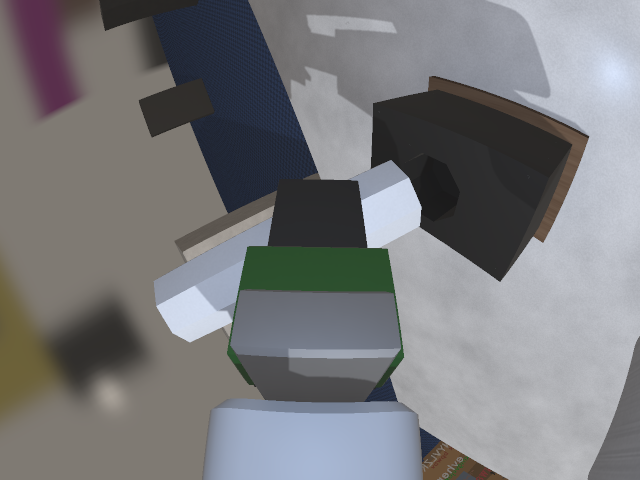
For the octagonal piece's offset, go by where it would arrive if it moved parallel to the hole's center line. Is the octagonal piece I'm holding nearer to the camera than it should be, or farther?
It's farther than it should be.
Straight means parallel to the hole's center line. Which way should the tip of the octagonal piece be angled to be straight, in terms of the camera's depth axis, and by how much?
Away from the camera, 21°
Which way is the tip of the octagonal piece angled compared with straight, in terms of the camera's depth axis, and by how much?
Toward the camera, 21°
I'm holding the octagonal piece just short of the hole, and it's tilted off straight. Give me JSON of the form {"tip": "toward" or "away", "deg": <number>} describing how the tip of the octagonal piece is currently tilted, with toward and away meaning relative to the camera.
{"tip": "toward", "deg": 21}
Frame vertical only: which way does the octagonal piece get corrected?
Toward the bottom
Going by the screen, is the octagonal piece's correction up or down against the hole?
The correction is down on the screen.
